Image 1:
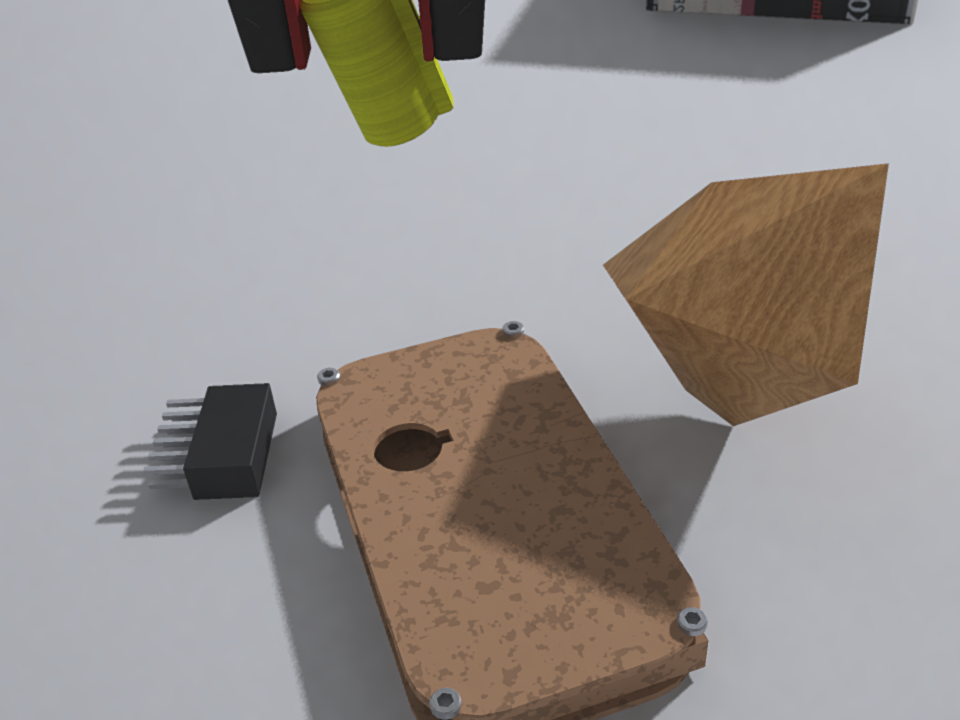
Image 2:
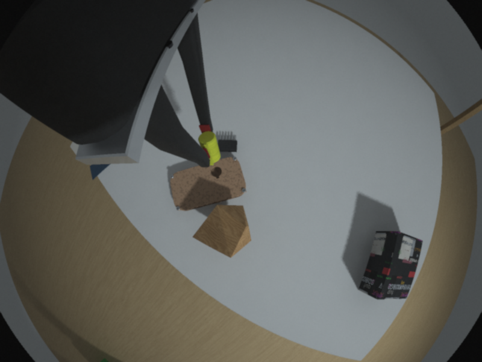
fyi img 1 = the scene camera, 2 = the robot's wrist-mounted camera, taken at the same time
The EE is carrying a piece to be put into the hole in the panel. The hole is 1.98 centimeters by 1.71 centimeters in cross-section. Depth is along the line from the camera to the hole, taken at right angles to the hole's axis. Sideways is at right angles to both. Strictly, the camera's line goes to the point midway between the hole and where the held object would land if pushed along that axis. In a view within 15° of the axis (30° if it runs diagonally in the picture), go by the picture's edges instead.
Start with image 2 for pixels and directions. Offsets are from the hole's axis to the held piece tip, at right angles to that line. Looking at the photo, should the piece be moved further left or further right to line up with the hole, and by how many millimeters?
Further left, 3.8 mm
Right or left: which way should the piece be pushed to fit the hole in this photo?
It should be pushed to the left.
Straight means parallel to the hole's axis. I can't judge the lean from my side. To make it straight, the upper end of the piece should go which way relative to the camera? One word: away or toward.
toward
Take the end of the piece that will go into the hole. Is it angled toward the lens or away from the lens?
Toward the lens
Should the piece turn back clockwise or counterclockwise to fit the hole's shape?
counterclockwise
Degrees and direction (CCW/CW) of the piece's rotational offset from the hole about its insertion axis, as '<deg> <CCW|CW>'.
17.3 CW
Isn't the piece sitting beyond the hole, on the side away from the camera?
No
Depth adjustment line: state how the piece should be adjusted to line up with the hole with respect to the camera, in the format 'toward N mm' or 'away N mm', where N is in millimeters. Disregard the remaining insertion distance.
away 10.3 mm
